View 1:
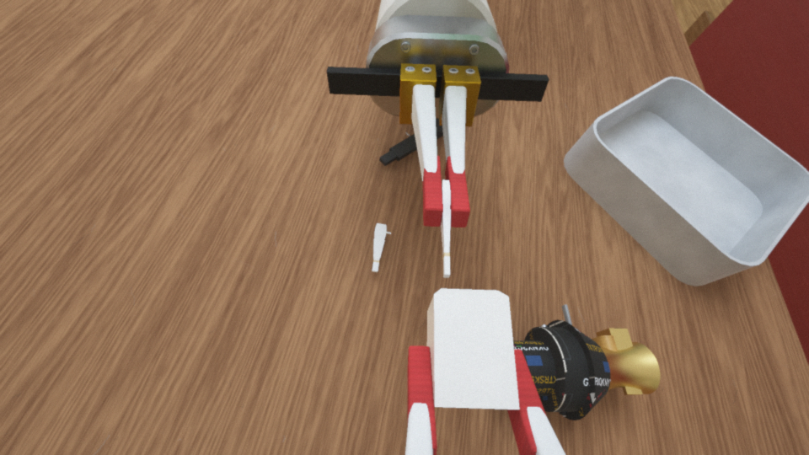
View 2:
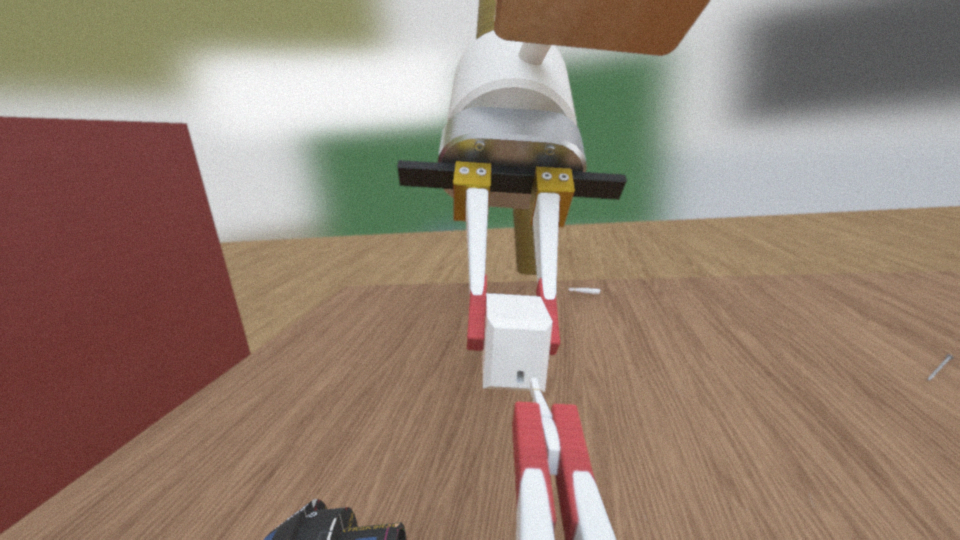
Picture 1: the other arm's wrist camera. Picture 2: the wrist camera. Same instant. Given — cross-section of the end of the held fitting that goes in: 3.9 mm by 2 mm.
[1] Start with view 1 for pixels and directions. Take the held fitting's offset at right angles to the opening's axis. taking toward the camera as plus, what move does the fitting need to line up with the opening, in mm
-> -2.7 mm

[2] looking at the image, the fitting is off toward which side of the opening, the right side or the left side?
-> the left side
